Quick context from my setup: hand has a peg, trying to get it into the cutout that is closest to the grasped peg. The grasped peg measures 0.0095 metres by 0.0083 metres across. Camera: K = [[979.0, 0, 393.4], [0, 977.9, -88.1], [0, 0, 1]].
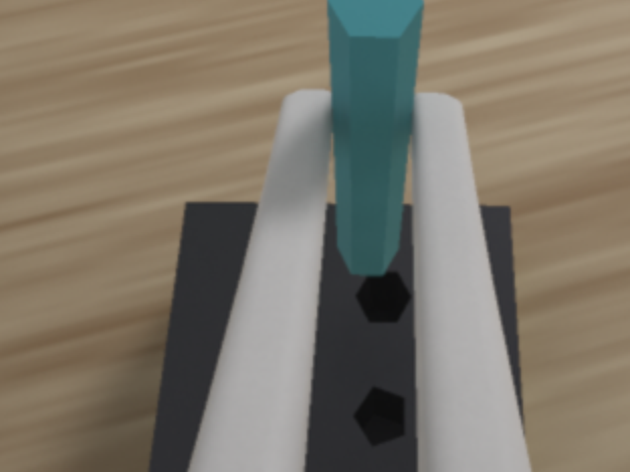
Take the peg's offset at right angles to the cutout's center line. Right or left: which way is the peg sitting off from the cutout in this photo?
left
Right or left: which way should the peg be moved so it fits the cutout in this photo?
right
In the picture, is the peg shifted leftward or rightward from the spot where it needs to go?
It's shifted leftward.
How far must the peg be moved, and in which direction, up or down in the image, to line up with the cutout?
1.3 mm up
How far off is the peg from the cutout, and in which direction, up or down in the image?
1.3 mm down
